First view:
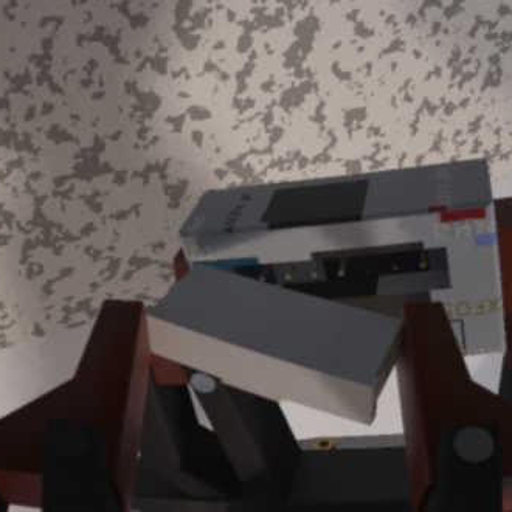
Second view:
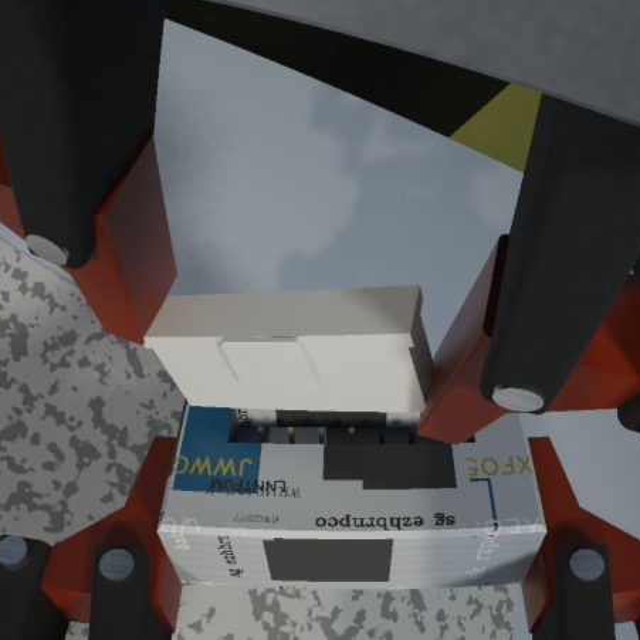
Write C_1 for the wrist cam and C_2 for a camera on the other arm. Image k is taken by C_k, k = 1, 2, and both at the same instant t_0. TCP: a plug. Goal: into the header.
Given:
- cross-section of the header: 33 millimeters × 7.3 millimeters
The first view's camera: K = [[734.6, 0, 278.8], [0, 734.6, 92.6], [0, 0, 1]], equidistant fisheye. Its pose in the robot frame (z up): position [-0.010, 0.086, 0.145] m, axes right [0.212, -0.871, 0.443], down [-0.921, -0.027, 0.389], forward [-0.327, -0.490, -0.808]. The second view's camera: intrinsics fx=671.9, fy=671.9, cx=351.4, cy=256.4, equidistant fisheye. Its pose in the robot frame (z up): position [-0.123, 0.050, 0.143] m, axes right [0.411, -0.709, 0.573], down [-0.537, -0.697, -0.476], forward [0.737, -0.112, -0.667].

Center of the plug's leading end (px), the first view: x=295, y=307
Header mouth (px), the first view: x=339, y=278
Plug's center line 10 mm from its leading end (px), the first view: x=264, y=350
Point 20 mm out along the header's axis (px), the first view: x=319, y=360
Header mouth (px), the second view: x=351, y=423
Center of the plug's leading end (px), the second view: x=307, y=390
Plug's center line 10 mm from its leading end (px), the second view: x=282, y=338
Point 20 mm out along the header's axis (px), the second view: x=351, y=314
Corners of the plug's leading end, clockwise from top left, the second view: x=208, y=369, x=435, y=369, x=428, y=413, x=191, y=406
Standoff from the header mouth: 6.9 mm
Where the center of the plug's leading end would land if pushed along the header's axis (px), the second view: x=310, y=424
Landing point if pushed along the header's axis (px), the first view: x=304, y=282

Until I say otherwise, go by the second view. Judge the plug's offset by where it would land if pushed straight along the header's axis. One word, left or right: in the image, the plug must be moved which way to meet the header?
right

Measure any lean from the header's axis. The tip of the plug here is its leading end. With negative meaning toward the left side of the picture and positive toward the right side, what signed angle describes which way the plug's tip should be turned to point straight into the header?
-15°

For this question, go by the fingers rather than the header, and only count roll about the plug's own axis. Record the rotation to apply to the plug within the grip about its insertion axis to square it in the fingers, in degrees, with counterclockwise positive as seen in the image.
-2°

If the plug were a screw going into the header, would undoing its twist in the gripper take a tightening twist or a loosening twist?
It would take a tightening twist of 2 degrees.

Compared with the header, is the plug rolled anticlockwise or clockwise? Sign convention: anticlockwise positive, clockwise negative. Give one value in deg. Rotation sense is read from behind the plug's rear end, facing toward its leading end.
-13

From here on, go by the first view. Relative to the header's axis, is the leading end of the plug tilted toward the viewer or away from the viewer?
Toward
